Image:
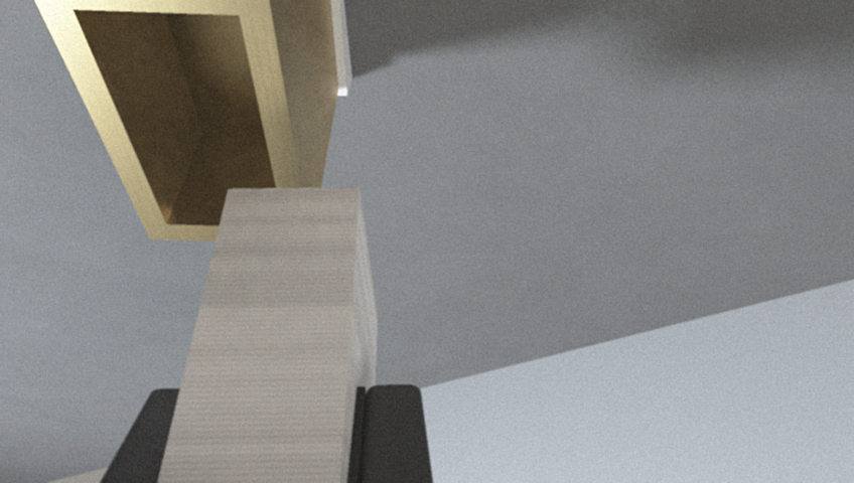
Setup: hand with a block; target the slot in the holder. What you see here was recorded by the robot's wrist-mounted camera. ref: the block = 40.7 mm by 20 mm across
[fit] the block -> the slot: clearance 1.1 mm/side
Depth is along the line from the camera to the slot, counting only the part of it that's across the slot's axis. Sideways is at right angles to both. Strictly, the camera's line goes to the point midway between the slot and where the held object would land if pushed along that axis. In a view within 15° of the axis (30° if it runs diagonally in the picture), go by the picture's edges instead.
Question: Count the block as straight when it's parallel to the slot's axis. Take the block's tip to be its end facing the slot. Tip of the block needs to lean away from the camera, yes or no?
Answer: Yes
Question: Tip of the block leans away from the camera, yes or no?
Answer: No
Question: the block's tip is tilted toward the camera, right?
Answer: yes
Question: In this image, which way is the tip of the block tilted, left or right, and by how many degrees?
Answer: Left, 3 degrees
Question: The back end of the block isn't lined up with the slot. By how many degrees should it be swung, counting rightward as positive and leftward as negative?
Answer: -3°
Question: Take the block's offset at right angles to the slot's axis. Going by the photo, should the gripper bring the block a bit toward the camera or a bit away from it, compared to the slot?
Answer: A bit toward the camera, 13.8 mm.
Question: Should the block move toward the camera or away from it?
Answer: toward
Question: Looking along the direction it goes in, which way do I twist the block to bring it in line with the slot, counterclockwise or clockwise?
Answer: Twist it 2° clockwise.
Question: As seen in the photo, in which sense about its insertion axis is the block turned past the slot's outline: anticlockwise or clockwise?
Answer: anticlockwise
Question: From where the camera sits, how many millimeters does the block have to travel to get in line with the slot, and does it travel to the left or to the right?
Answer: 24.0 mm, to the left
